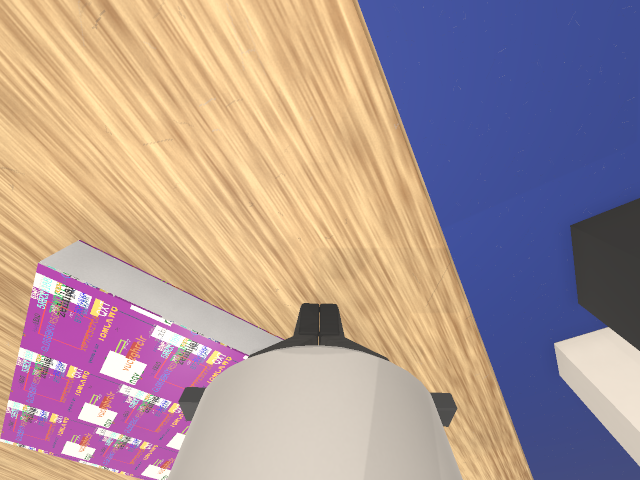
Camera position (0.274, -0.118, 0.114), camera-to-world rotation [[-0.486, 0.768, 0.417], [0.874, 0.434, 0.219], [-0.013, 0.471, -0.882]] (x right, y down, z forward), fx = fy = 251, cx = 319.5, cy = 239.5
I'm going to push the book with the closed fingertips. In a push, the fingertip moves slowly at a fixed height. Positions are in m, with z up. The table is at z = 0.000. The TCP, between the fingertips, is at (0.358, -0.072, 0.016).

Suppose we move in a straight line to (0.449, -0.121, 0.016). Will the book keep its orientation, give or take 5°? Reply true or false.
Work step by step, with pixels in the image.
The push goes from (319, 312) to (183, 376).
In the image, it goes mostly left.
The center of mass is at (137, 395). Projected to the push's height, it's at (133, 402).
The push's line passes through the center of mass.
Pushing left, through the center of mass, slides it with almost no turn.
Answer: true

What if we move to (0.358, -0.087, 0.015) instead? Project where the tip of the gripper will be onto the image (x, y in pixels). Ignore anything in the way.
(294, 301)

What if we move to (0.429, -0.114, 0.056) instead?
(166, 439)

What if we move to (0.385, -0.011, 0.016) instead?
(383, 376)

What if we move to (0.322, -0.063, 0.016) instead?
(374, 270)

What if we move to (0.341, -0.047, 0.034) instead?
(386, 338)
